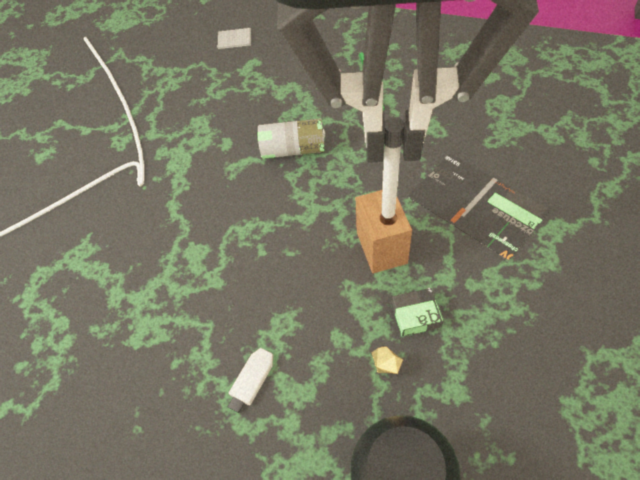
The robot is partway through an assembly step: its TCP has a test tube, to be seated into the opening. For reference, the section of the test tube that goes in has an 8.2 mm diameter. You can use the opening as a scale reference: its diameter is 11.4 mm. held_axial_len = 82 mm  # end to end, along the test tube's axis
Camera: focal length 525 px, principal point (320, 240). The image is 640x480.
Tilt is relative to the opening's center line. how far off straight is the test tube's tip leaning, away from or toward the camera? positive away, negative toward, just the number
+3°

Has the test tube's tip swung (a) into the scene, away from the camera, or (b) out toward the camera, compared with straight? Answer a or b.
a

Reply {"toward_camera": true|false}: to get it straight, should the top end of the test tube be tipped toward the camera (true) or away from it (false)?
{"toward_camera": false}

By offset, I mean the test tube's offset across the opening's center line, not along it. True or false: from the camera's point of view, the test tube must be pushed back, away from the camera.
False
